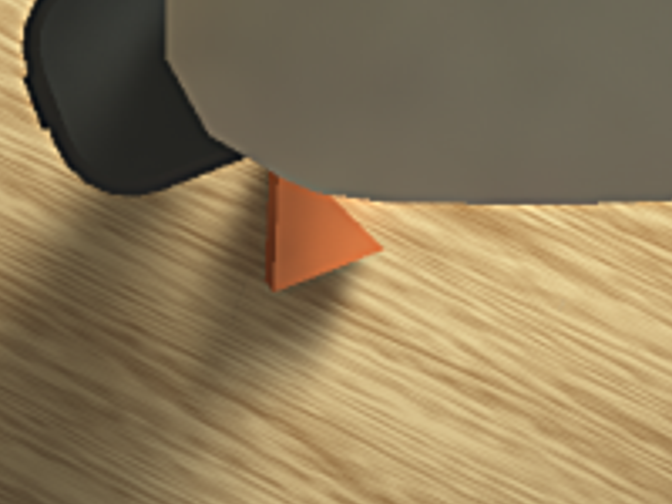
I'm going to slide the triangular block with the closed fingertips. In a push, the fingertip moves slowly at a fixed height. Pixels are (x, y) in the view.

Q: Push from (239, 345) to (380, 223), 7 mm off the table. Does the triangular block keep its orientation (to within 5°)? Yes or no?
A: No
